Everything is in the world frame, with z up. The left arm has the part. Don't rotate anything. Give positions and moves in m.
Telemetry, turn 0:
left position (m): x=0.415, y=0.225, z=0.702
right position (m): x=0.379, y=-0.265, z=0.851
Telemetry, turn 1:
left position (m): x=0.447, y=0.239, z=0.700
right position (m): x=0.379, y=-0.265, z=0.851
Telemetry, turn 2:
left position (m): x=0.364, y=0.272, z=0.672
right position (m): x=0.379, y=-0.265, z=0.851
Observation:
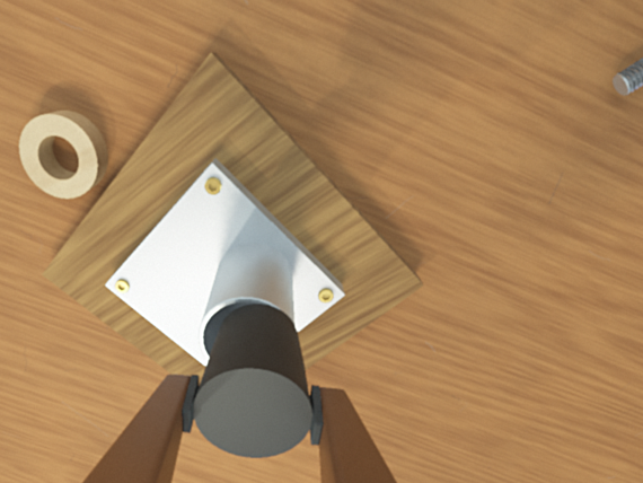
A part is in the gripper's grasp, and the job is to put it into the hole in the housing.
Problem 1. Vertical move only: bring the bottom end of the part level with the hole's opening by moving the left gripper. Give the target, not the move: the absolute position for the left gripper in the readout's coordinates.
x=0.364, y=0.272, z=0.672
